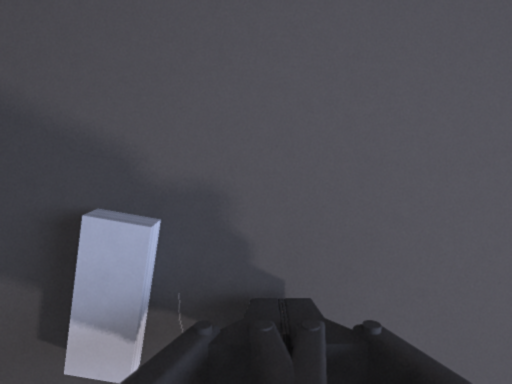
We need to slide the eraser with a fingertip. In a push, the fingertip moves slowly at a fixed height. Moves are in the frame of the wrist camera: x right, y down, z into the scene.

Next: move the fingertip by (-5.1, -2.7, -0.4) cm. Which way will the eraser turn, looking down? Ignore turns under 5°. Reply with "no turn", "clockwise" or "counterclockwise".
counterclockwise

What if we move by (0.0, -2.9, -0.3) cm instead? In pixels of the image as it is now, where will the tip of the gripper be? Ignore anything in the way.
(281, 232)
